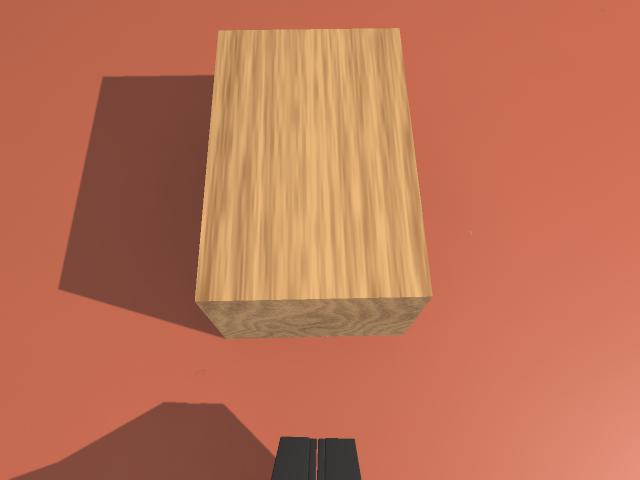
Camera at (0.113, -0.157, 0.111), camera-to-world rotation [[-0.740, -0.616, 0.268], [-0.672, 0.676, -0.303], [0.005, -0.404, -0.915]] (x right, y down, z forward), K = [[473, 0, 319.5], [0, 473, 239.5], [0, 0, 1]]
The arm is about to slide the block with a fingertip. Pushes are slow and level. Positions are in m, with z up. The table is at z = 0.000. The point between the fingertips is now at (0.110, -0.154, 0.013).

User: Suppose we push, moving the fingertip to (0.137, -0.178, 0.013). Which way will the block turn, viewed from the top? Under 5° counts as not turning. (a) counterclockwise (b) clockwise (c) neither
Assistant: c
